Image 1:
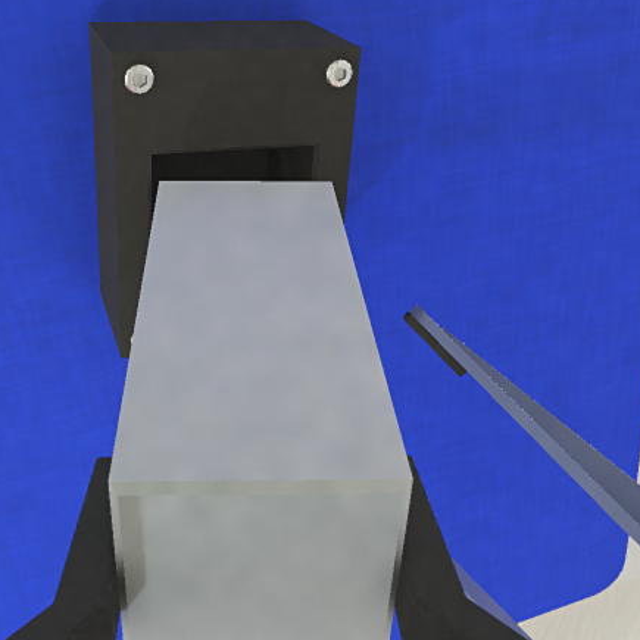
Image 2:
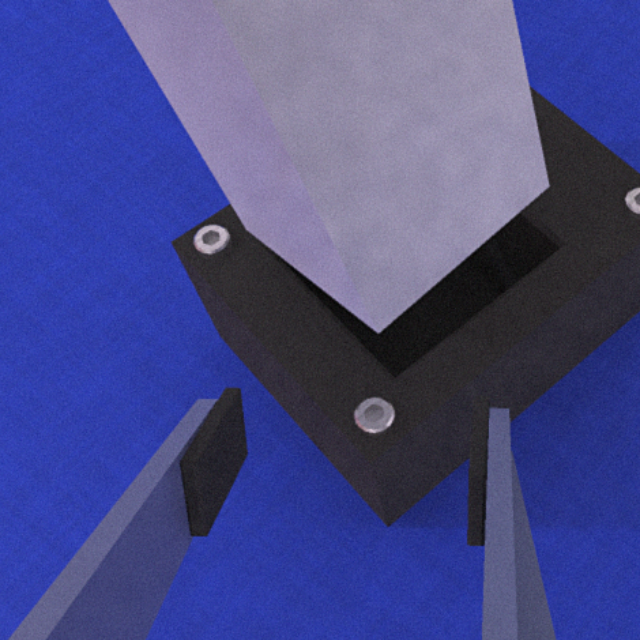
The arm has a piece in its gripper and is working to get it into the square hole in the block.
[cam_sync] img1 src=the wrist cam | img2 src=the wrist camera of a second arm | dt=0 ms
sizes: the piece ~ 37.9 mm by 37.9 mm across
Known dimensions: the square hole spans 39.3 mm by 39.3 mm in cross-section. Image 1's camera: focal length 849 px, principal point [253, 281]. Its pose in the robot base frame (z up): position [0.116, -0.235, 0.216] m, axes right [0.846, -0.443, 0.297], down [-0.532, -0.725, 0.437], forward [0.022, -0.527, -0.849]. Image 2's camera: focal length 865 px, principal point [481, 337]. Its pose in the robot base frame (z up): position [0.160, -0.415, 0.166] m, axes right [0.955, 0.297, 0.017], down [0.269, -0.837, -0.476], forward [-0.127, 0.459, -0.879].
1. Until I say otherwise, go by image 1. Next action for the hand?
Tilt the piece's back end 16 deg right and 3 deg toward the top of the picture, pivoting on its leading end. Roll it 2 deg clockwise, as seen from its back end. Move the piece 2.3 mm toward the top of the picture. Then push it straight in.
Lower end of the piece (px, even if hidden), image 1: [244, 254]
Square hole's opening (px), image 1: [233, 229]
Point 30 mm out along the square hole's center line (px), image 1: [273, 284]
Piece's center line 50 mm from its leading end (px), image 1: [250, 385]
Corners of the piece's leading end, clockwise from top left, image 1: [165, 183], [325, 184], [317, 319], [170, 319]
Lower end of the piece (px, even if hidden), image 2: [395, 213]
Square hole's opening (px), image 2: [408, 238]
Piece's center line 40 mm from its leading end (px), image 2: [310, 4]
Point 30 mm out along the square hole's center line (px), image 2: [397, 123]
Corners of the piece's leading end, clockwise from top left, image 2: [258, 233], [405, 119], [540, 193], [381, 329]
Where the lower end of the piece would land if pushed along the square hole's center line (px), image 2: [398, 245]
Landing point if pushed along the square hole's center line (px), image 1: [233, 238]
